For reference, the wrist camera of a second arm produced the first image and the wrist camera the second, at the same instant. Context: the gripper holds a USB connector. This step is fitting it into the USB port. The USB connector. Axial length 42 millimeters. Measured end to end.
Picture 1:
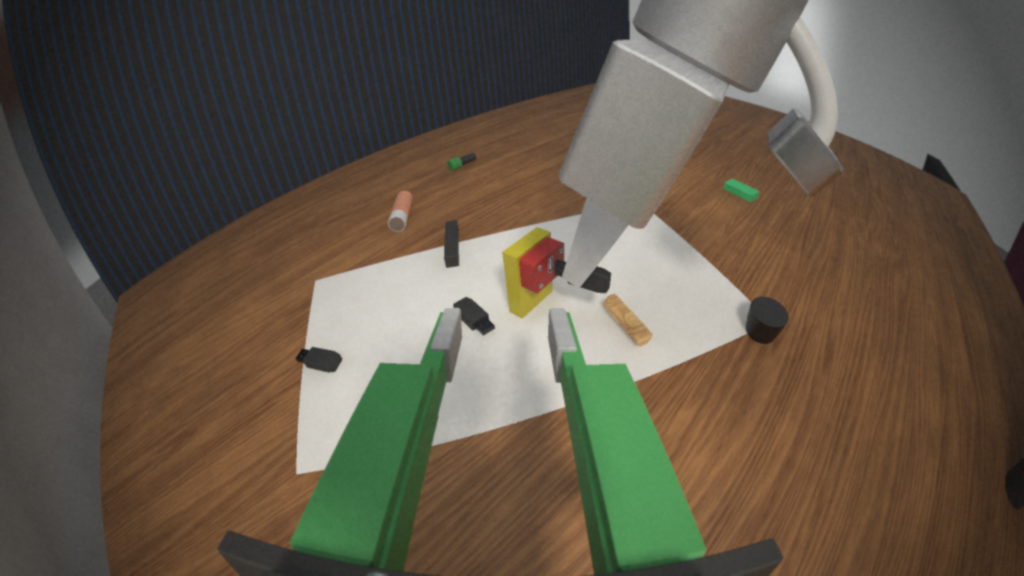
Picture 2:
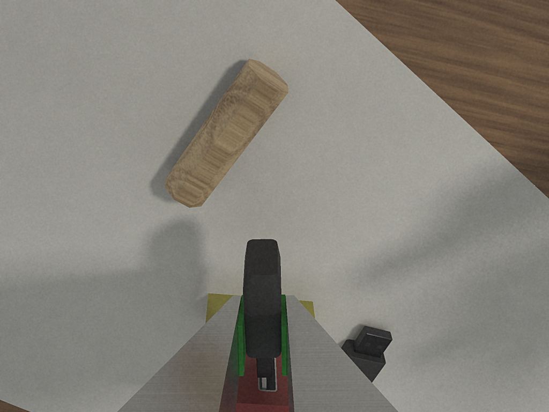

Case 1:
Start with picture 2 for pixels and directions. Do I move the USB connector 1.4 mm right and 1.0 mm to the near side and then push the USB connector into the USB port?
No. Swing the USB connector's back end 8° right, pivoting on its tip. Then make that move, and slide it straight in.
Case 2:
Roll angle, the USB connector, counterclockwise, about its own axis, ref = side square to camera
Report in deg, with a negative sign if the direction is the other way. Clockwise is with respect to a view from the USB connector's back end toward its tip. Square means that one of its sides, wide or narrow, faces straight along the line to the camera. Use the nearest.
-2
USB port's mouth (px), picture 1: (550, 264)
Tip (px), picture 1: (555, 266)
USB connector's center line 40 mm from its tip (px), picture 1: (605, 282)
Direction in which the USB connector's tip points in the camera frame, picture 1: [-0.85, -0.29, 0.45]
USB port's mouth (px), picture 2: (267, 373)
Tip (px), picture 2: (264, 362)
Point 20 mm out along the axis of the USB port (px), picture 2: (276, 328)
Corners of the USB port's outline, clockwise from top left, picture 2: (259, 356), (274, 357), (275, 390), (259, 389)
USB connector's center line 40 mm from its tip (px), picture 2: (262, 263)
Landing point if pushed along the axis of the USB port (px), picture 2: (263, 369)
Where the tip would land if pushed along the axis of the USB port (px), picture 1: (551, 265)
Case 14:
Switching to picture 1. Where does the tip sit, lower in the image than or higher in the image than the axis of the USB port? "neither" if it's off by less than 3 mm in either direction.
neither
